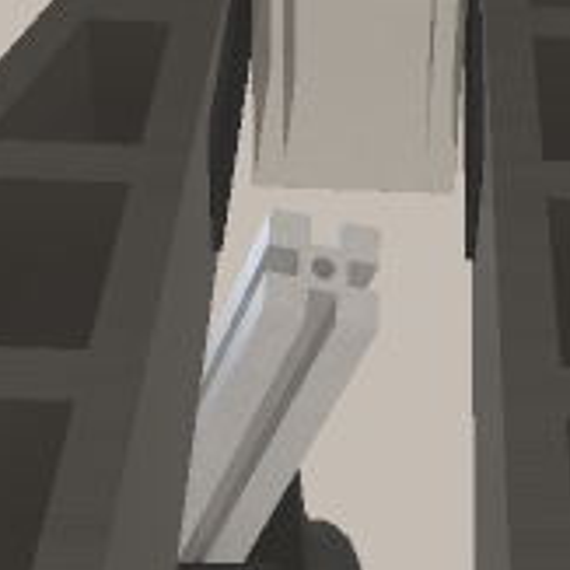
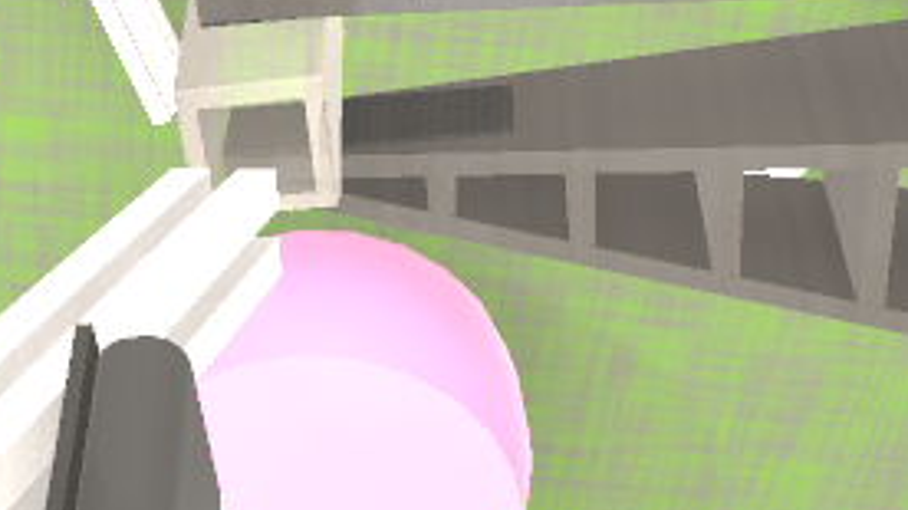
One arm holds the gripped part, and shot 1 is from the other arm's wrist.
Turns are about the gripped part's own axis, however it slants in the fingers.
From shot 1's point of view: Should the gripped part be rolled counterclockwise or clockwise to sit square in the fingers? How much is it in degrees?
4° clockwise

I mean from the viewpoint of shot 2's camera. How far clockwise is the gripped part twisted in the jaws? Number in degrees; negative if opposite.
4

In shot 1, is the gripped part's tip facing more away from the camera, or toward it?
Toward
